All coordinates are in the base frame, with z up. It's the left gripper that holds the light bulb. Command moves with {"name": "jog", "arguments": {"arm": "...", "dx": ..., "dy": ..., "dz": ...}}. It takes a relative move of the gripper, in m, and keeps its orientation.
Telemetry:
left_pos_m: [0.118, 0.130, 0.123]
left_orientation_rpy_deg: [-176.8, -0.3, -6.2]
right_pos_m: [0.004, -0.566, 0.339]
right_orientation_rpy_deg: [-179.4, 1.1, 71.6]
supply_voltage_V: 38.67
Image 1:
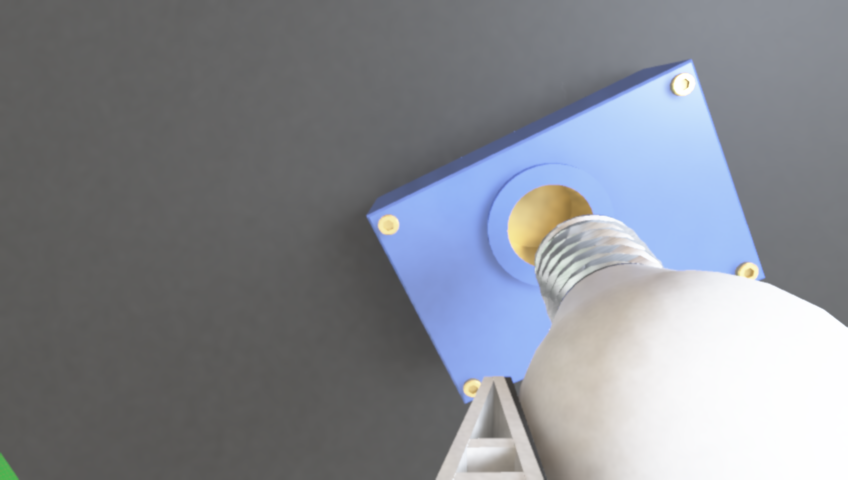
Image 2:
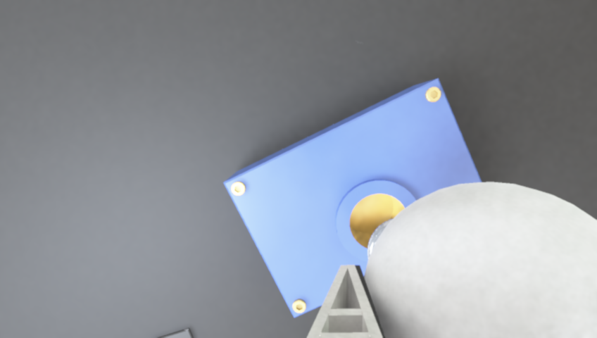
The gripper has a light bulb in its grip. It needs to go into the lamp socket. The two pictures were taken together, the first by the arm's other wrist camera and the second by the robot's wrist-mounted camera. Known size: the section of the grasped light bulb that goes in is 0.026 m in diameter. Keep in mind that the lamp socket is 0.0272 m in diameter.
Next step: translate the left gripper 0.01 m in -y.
{"name": "jog", "arguments": {"arm": "left", "dx": 0.000, "dy": -0.010, "dz": 0.000}}

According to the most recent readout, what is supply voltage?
38.67 V
